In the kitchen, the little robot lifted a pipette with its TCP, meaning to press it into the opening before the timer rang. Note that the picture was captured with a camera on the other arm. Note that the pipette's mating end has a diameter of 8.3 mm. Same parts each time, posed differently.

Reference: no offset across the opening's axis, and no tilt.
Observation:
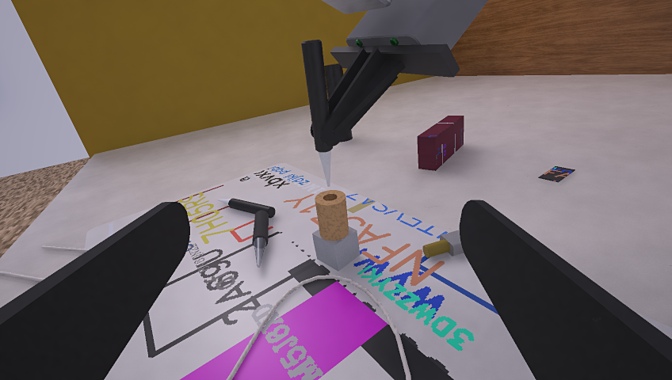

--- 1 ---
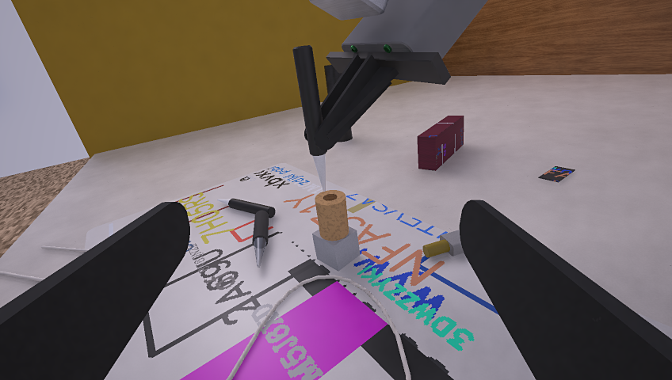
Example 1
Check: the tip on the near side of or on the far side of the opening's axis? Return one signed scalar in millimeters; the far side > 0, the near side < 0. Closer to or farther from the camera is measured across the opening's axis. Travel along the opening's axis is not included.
-1.6

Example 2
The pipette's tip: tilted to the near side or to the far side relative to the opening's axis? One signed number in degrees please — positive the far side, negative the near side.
-5

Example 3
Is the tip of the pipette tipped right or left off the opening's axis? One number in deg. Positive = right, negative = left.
+1

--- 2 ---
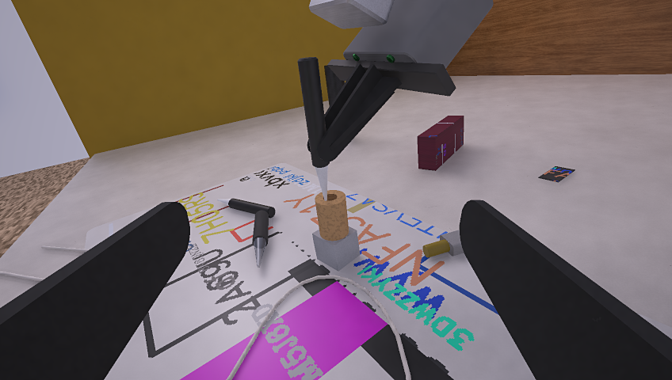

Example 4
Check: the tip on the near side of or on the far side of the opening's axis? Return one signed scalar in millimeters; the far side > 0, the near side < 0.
-4.0

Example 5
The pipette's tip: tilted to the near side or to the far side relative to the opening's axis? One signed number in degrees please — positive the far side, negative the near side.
0

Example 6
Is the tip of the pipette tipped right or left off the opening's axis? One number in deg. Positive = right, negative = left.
0

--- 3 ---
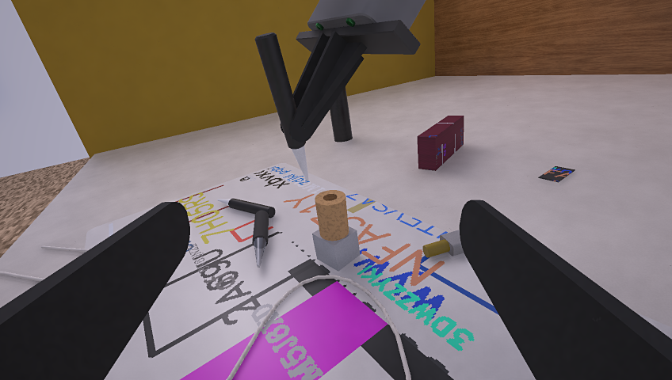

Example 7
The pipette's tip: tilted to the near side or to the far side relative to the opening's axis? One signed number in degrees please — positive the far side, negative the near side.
+6

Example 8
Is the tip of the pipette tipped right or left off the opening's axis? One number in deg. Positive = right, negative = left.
+6

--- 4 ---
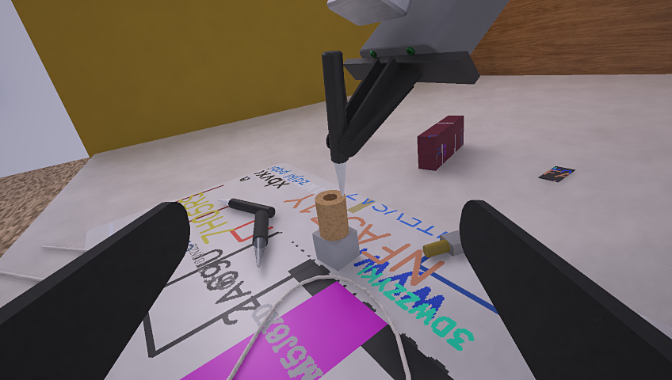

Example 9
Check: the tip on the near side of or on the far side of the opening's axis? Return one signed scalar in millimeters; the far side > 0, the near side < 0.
-4.2

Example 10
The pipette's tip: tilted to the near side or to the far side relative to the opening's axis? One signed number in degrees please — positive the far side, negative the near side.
+3

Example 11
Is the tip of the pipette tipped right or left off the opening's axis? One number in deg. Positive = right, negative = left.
-1

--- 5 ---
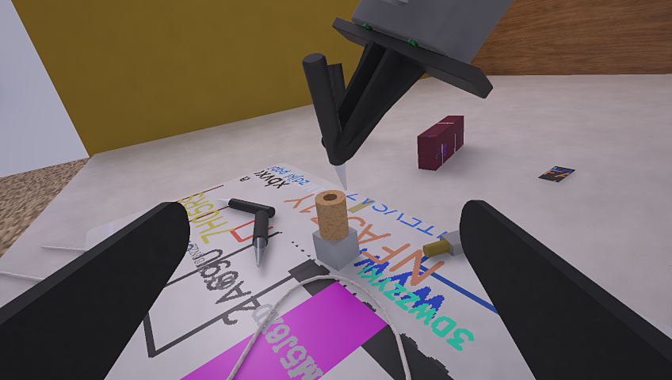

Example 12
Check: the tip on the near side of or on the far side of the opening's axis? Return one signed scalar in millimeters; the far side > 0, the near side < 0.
-5.1

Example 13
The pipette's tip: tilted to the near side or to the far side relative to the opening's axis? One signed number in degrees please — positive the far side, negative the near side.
+19

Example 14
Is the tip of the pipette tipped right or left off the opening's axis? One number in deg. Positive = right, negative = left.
+6

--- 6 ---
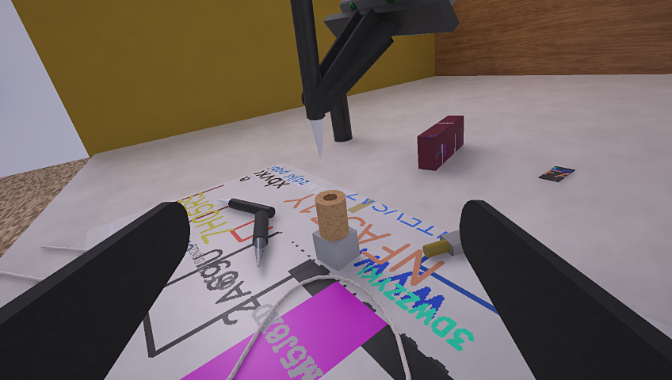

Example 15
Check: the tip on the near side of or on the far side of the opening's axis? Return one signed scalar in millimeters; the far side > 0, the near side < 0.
-1.1

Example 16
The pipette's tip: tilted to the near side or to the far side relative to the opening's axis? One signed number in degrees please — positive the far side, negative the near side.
0

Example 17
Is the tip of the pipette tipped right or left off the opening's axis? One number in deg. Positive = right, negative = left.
0

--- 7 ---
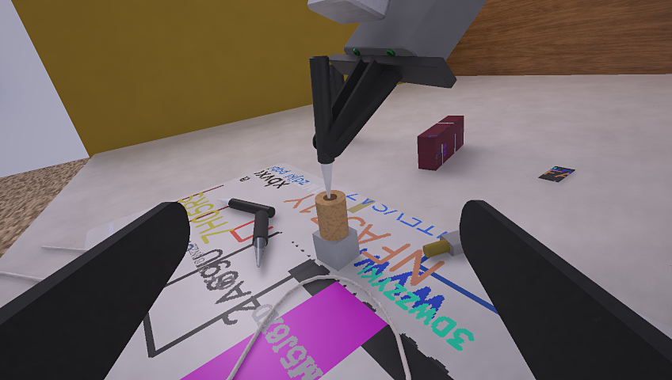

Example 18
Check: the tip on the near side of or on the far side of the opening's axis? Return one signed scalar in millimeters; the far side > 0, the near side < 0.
-1.2

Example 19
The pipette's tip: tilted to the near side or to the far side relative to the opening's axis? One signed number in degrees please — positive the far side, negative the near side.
-3

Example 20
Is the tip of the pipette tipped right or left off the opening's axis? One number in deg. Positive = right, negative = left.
-3
